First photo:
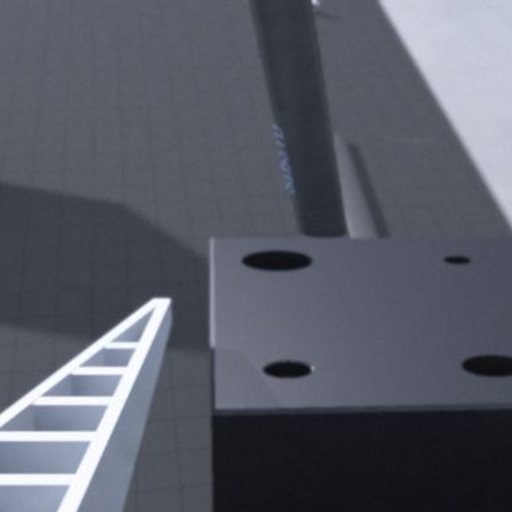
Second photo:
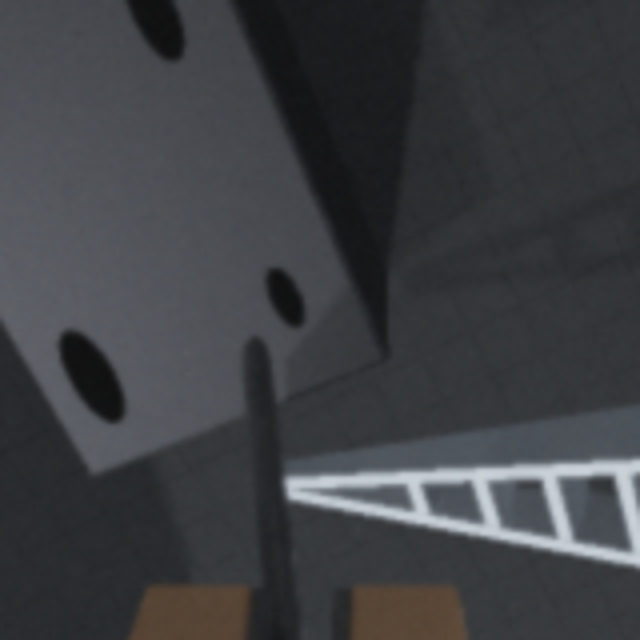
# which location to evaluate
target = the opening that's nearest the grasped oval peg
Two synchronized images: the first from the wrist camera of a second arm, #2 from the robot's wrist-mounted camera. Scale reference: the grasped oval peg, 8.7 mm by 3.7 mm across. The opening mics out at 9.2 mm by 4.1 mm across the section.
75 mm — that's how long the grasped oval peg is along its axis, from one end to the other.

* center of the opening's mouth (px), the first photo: (288, 369)
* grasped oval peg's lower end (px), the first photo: (321, 231)
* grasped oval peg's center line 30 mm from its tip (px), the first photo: (290, 63)
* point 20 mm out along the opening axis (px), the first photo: (295, 290)
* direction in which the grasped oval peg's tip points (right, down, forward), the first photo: [0.17, 0.66, 0.73]
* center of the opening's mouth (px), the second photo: (285, 298)
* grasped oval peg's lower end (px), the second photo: (256, 365)
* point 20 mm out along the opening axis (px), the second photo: (277, 351)
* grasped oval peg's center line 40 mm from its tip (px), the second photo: (281, 589)
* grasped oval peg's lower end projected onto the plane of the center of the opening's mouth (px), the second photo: (273, 276)
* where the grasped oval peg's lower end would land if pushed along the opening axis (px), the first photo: (306, 367)
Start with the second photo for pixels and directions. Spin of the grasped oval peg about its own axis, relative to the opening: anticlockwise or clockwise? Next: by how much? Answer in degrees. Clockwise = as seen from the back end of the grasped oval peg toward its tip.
clockwise, 22°
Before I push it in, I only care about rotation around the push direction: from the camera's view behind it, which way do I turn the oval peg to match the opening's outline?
Counterclockwise
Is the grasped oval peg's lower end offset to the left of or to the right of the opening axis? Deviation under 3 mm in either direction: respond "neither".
neither
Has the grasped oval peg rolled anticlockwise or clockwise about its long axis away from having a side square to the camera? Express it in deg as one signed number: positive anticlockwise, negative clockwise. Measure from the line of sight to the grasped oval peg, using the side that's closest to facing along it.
-2
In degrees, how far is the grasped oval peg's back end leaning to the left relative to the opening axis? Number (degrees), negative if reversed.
-9
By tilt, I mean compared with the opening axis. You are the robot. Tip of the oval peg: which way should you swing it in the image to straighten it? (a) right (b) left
a
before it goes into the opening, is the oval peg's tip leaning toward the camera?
yes
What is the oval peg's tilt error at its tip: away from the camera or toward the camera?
The tip is off by 10° toward the camera.
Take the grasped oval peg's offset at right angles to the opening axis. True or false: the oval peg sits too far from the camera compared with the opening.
False
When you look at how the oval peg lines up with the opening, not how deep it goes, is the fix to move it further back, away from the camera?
Yes
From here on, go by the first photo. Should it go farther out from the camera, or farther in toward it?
Farther in toward the camera, 1 mm.
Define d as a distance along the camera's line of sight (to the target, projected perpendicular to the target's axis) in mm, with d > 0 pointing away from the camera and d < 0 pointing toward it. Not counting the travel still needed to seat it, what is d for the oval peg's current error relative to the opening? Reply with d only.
1
